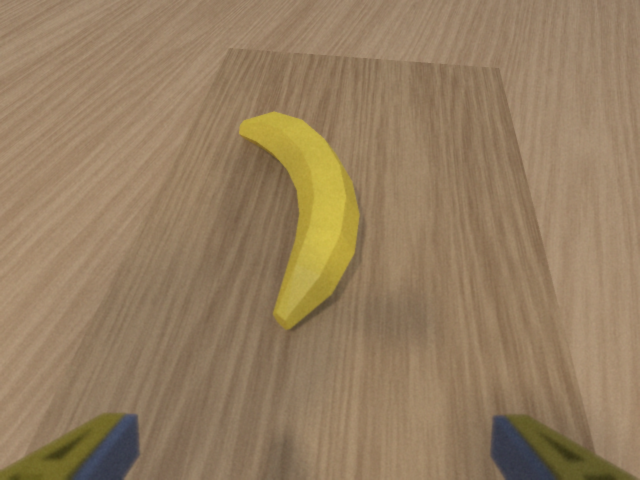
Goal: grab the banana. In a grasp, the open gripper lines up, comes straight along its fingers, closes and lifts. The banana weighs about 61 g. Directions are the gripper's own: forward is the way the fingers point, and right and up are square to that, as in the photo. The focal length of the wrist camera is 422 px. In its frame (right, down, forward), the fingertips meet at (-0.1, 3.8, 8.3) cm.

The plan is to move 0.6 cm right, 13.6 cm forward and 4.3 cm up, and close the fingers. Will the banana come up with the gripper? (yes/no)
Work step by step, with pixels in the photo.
Open fingertips: (261, 196) and (398, 197)
Their height above the table: 1.3 cm
Way in: clear.
The fingers overlap it by 2.1 cm from their tips.
Width at the pads: 2.9 cm
Once gripped, the pads press on it about 10° from head-on.
Weight: about 61 g
Center of mass: (308, 189)
The pads can hold that.
Answer: yes

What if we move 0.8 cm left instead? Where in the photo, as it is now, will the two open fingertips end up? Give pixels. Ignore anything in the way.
(97, 433) and (448, 435)

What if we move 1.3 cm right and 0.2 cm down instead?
(204, 444) and (553, 445)
